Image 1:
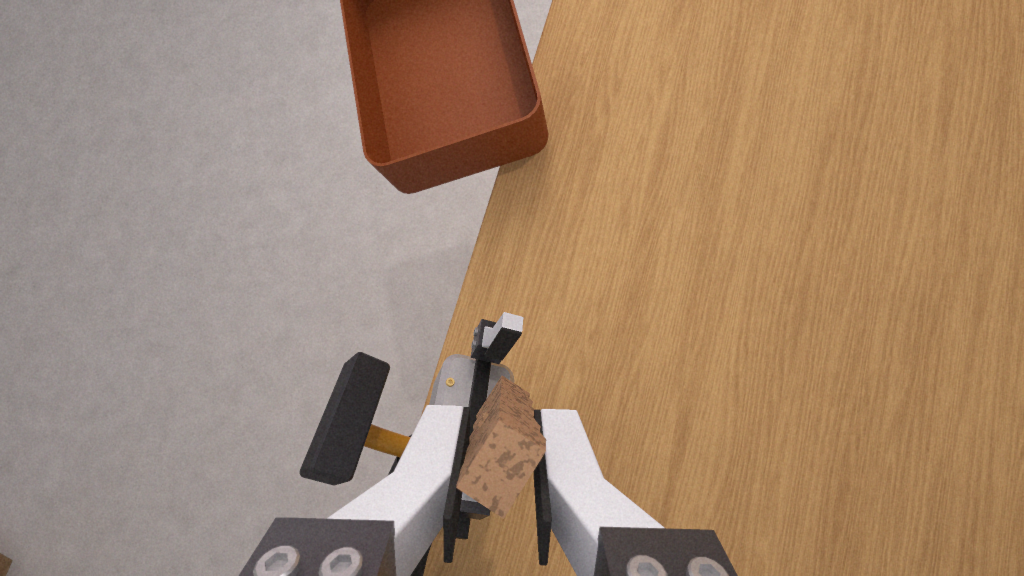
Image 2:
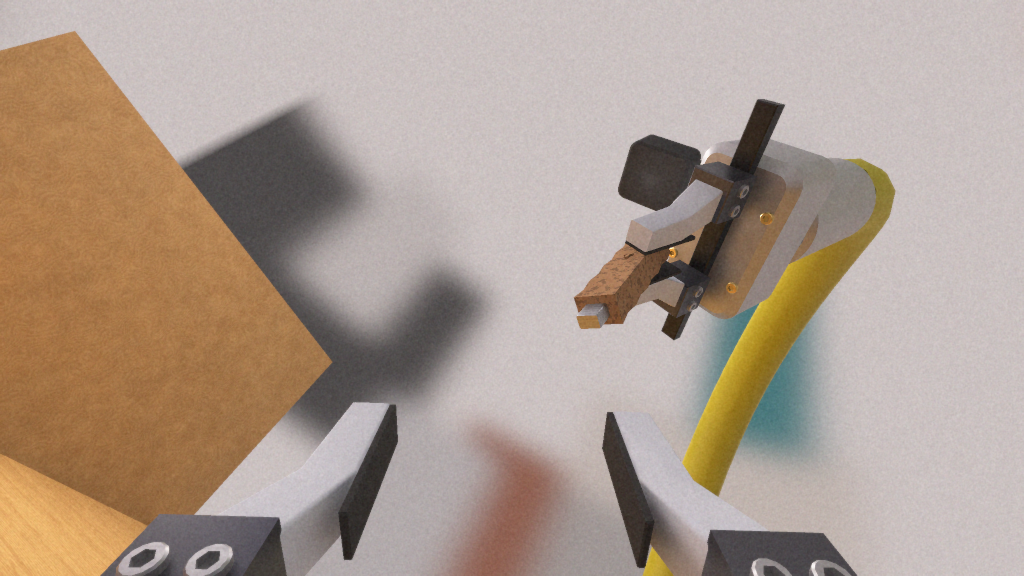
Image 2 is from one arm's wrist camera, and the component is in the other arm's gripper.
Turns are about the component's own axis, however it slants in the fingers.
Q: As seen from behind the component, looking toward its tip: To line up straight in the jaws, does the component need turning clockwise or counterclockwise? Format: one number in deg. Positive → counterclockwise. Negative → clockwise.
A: 31

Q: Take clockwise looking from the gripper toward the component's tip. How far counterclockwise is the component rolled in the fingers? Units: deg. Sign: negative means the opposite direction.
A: -31

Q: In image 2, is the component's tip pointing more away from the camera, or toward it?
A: toward
